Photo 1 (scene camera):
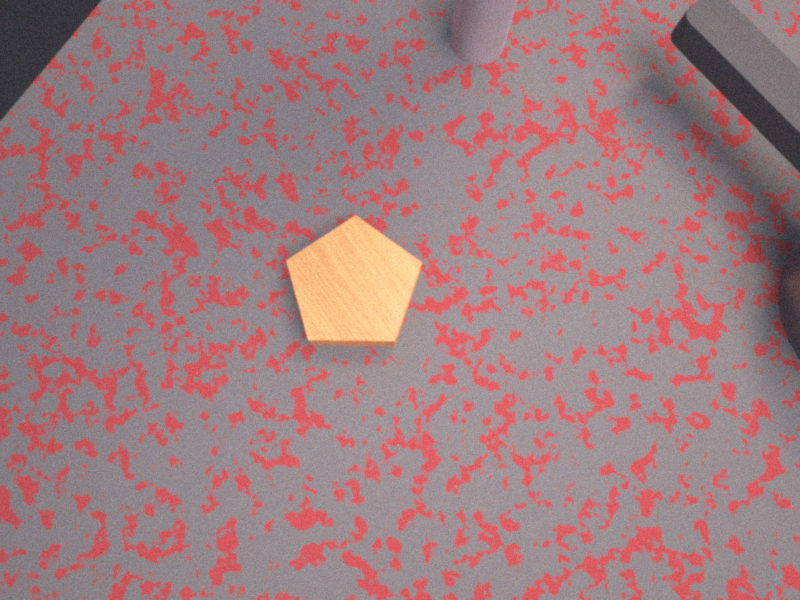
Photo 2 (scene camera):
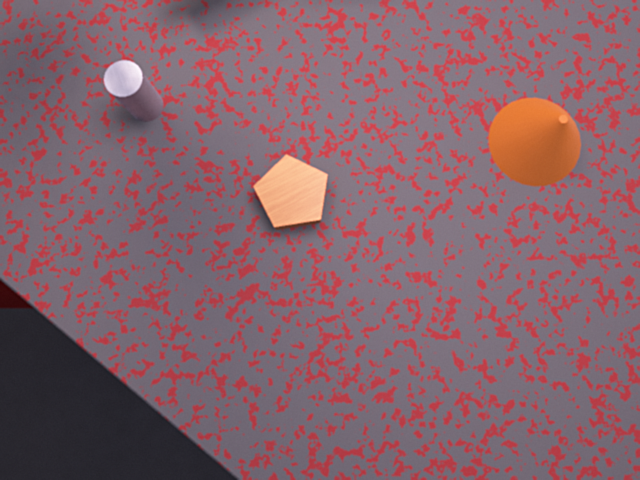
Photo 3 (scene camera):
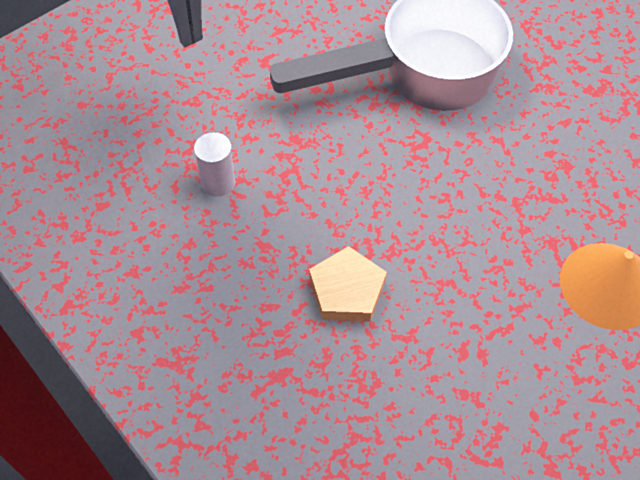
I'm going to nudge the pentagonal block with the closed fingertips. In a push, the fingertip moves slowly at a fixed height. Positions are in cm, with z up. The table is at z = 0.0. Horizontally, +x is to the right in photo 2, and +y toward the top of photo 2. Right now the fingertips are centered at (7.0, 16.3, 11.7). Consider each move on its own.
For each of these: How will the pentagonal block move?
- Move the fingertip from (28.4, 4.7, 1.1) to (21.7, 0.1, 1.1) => It slides, and turns clockwise by about 35° (seen from above).
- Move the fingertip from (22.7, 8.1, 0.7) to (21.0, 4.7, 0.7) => It slides, and turns counterclockwise by about 30° (seen from above).
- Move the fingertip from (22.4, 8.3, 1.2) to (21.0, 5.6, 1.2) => It slides, and turns counterclockwise by about 20° (seen from above).
